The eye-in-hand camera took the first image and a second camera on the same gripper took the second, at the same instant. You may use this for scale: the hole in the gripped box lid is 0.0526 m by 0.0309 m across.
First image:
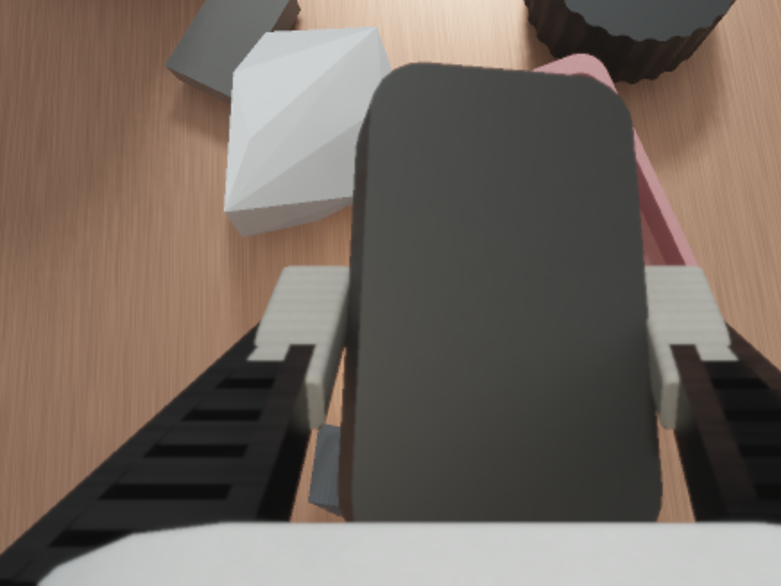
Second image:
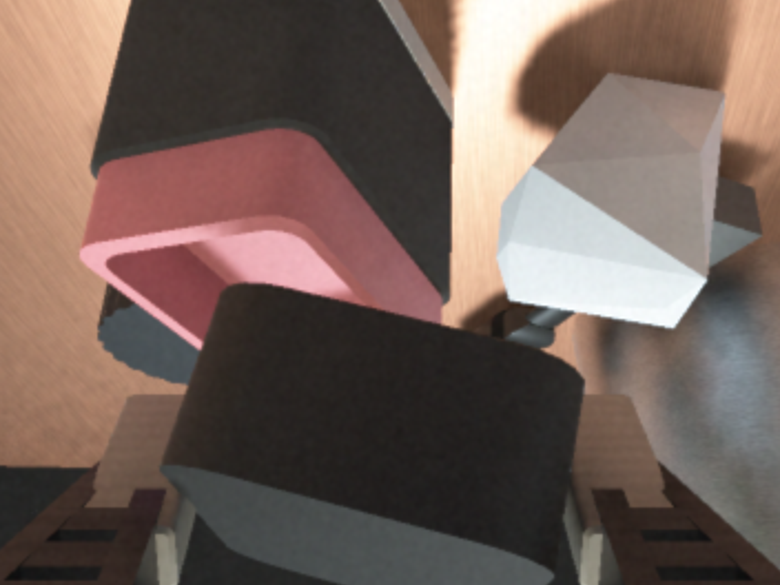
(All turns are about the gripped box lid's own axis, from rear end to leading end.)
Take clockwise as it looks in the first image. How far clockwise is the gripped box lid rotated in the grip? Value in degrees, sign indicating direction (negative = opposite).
-1
